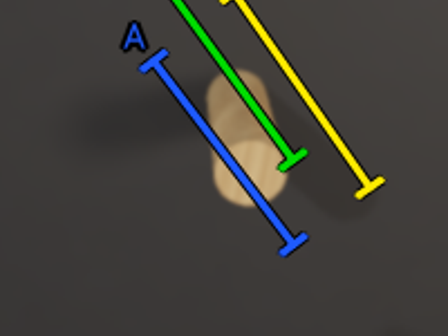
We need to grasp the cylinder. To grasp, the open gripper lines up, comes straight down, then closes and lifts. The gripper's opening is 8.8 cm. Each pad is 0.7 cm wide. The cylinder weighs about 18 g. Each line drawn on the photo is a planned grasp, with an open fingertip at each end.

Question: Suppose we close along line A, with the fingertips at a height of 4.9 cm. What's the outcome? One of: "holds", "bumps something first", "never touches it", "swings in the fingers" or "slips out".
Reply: holds
